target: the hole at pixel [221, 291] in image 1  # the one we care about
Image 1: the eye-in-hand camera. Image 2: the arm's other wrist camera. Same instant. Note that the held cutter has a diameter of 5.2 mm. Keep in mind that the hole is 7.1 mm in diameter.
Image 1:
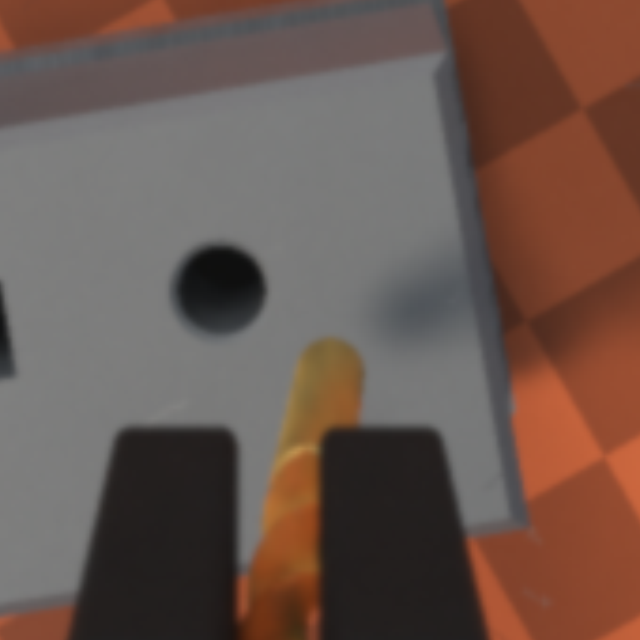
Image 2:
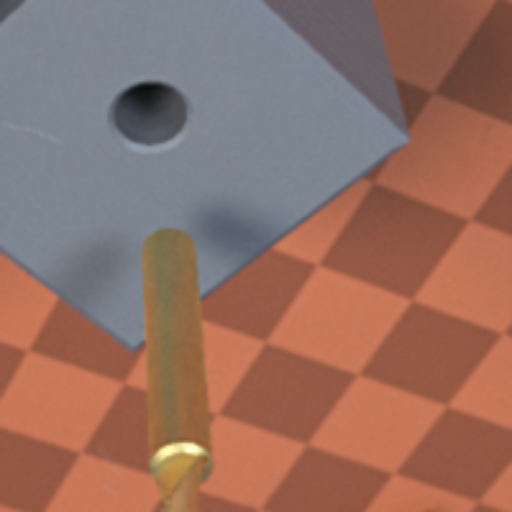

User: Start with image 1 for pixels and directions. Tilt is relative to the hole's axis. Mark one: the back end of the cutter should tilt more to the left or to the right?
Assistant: right
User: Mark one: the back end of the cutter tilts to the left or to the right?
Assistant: left
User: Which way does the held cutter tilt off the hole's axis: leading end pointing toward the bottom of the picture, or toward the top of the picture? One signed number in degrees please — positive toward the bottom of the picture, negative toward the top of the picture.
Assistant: 1
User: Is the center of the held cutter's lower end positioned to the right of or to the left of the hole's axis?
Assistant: Right
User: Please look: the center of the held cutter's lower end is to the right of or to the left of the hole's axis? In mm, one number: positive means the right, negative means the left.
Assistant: 8.7
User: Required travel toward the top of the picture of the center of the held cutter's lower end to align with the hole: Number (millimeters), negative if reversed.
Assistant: 4.2
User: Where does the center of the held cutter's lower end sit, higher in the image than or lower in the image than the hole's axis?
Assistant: Lower
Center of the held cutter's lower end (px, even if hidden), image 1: (330, 370)
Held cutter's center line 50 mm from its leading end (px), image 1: (293, 580)
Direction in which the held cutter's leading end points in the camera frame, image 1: [0.06, 0.02, 1.00]
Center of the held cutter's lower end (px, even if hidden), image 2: (168, 247)
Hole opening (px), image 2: (150, 117)
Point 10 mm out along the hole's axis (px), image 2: (155, 177)
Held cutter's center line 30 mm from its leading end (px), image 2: (181, 455)
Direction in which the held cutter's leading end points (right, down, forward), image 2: [-0.02, -0.61, 0.79]
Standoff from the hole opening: 8.1 mm
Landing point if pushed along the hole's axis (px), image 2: (165, 198)
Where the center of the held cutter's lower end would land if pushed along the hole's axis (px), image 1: (331, 345)
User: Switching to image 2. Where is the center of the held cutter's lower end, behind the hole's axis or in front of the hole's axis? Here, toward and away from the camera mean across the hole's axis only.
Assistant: Behind
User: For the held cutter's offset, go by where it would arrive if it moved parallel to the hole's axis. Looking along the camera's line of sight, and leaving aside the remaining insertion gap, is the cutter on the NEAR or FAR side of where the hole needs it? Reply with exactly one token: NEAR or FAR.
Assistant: FAR
